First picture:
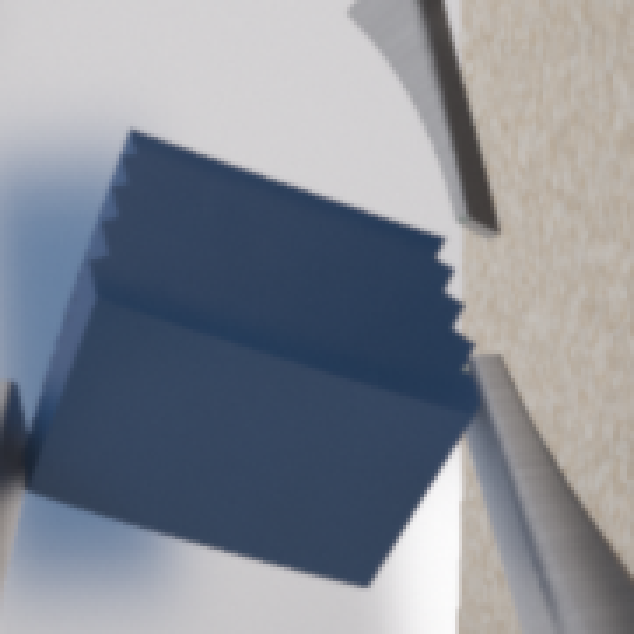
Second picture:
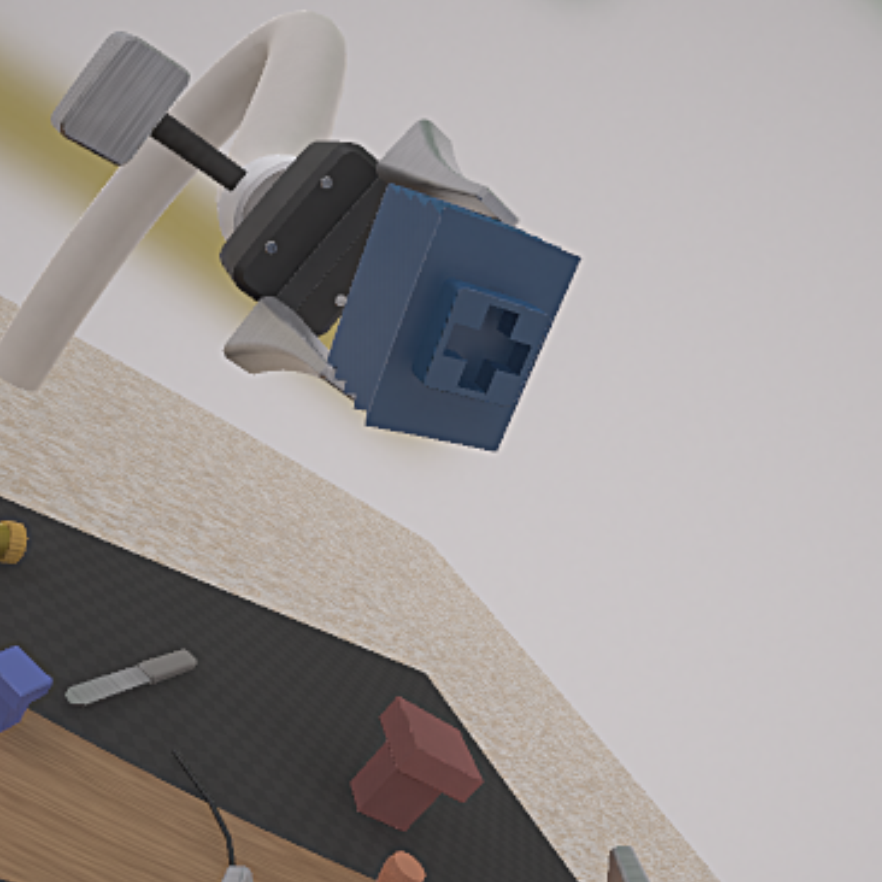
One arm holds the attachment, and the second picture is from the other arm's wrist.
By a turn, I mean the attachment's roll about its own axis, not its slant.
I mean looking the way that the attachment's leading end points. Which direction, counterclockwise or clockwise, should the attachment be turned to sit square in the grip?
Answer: counterclockwise
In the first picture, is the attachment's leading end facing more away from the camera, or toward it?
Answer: away
